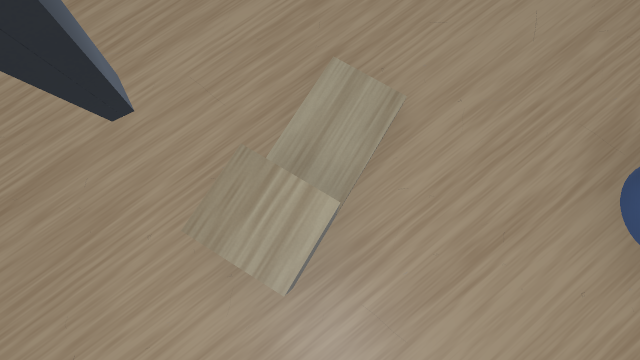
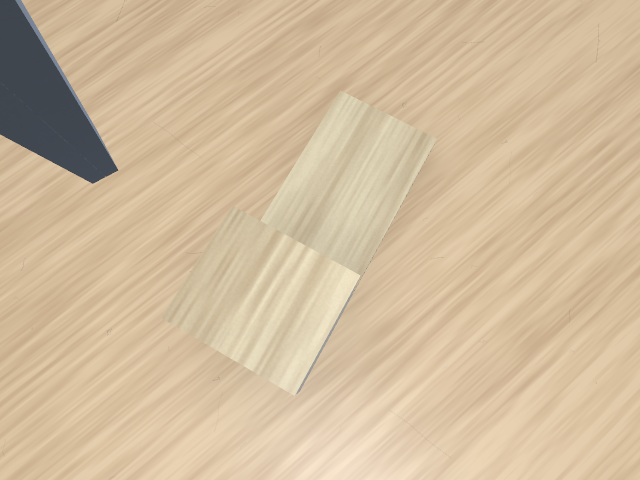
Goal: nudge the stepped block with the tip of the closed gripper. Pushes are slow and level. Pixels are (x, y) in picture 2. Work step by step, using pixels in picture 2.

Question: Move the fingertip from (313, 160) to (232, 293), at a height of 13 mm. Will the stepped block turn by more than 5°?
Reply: Center of mass: (291, 273)
Looking along the push, its line passes 17 mm right of the center of mass.
Pushing on the right turns it counterclockwise.
Answer: Yes.
